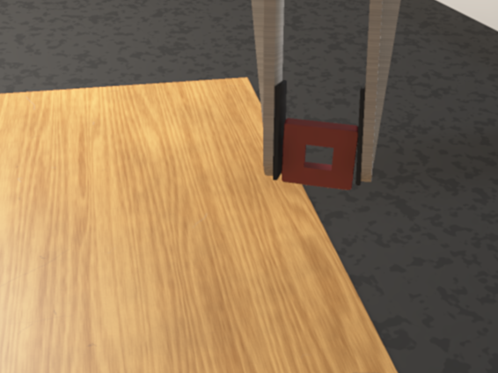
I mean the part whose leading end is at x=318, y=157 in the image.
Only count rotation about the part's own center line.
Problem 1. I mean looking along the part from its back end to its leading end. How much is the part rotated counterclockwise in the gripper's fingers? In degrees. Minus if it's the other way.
4
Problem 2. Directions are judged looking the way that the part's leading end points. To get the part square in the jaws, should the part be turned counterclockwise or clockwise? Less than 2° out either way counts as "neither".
clockwise
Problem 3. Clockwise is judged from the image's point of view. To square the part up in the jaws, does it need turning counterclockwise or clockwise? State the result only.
counterclockwise
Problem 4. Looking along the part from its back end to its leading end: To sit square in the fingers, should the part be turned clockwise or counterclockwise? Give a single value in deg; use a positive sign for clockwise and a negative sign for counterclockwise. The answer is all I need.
4
